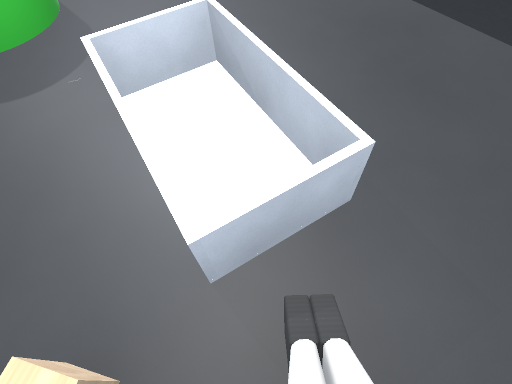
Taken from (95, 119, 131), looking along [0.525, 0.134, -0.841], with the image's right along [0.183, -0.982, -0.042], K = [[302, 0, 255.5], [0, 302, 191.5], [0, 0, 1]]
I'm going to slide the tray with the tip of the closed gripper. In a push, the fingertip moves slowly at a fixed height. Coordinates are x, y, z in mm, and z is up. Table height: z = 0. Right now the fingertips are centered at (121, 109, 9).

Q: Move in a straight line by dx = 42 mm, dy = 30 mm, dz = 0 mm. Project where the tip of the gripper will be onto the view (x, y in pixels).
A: (252, 206)

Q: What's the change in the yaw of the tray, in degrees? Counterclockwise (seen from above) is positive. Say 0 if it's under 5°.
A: 0

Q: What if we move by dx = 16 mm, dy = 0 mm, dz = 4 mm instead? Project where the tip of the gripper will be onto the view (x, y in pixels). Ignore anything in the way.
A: (313, 268)

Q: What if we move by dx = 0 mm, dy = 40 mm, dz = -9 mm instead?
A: (210, 300)

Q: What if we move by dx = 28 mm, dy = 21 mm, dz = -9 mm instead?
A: (265, 245)

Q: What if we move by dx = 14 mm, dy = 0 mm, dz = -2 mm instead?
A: (311, 280)

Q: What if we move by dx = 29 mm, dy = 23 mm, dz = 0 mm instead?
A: (261, 235)
